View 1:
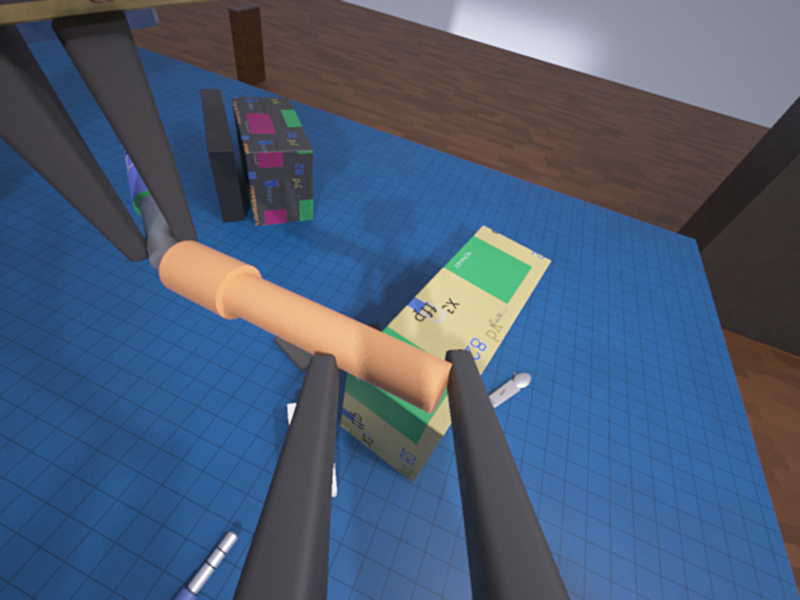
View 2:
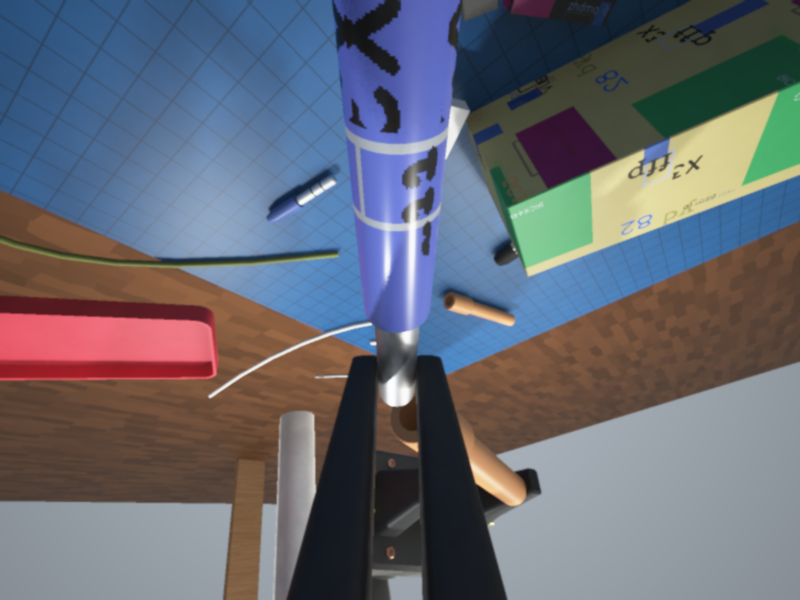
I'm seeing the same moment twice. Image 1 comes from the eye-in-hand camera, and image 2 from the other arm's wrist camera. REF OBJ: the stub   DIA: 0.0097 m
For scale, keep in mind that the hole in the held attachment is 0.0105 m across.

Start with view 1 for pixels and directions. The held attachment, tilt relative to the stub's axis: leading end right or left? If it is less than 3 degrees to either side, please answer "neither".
left
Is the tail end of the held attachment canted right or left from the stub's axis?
right
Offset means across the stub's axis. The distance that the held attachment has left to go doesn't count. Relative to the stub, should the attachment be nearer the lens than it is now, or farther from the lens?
Farther
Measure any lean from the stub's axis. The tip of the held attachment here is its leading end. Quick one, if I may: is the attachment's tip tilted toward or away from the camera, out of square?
Away
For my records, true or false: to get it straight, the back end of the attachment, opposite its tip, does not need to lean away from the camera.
False
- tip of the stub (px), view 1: (167, 260)
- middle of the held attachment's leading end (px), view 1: (184, 266)
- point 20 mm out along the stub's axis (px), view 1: (176, 298)
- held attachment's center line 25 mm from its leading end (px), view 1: (241, 293)
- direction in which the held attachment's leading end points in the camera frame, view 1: [-0.87, -0.35, 0.35]
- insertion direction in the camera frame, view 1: [-0.50, -0.64, 0.59]
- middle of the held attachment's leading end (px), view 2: (414, 413)
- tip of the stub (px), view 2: (396, 389)
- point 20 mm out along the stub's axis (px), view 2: (396, 419)
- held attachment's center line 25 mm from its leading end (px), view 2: (450, 441)
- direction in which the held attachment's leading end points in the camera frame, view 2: [-0.51, -0.58, -0.64]
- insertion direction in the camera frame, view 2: [0.00, -0.66, -0.75]
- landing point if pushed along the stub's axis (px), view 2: (415, 398)
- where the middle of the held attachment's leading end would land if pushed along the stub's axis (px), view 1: (180, 249)
